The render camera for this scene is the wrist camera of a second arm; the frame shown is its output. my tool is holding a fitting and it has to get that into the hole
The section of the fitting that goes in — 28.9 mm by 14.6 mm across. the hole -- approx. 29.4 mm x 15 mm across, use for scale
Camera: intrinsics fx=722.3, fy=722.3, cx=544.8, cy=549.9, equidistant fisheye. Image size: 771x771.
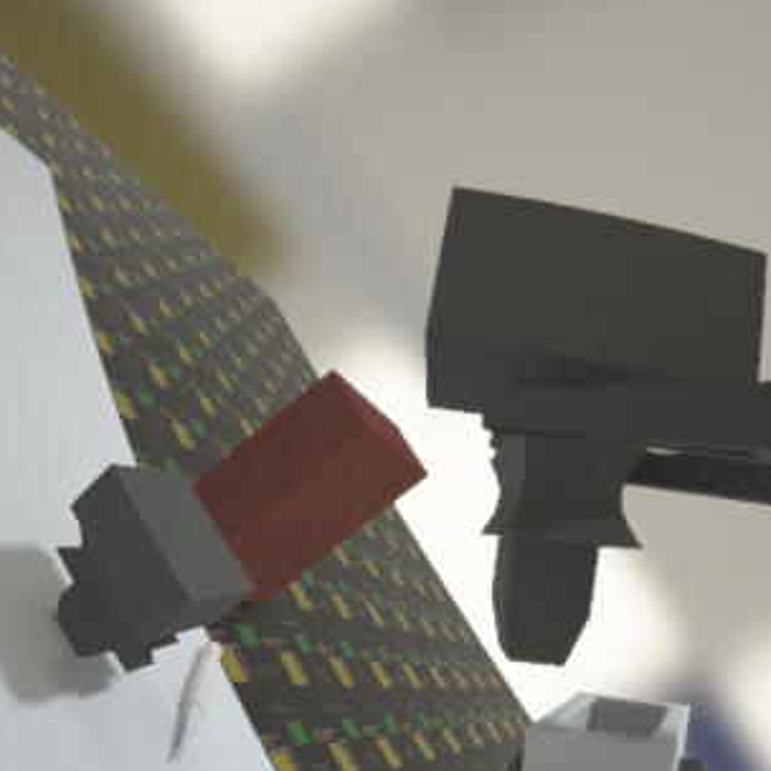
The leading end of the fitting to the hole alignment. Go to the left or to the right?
Right
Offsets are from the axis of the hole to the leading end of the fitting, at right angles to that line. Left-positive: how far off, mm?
17.2 mm
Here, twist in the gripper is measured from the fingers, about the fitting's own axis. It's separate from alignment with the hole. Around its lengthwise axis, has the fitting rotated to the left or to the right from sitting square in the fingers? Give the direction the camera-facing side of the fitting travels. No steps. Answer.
Right
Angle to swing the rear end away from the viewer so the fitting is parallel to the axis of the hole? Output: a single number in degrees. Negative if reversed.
0
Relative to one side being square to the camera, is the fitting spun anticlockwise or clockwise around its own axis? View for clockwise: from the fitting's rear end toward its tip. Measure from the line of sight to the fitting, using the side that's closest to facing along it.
Anticlockwise
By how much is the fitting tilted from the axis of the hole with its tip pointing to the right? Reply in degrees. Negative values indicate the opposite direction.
-2
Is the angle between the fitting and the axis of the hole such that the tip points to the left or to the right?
Left
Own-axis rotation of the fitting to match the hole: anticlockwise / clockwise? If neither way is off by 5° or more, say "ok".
Clockwise
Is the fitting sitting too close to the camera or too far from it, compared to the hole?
Too far
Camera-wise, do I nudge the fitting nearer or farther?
nearer
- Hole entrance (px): (618, 714)
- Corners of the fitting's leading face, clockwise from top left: (497, 644), (547, 650), (565, 667), (508, 661)
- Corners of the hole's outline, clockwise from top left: (558, 724), (593, 696), (668, 706), (650, 737)
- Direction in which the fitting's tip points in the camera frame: [-0.13, 0.99, -0.01]
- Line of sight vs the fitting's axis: 82°
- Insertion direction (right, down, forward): [-0.10, 0.99, -0.02]
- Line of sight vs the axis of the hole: 79°
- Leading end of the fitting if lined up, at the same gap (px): (624, 667)
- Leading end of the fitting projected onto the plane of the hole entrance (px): (524, 701)
